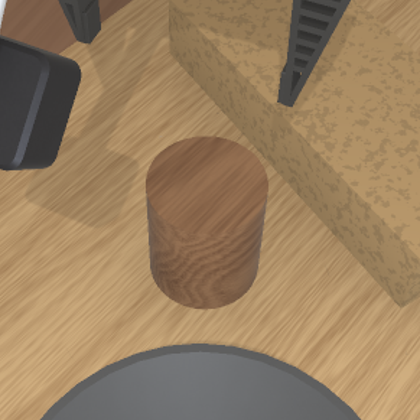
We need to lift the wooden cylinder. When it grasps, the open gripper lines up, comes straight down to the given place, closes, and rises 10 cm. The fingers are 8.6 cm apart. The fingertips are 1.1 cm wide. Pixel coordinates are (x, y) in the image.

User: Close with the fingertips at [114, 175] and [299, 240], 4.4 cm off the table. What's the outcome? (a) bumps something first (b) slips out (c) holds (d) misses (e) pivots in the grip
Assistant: c
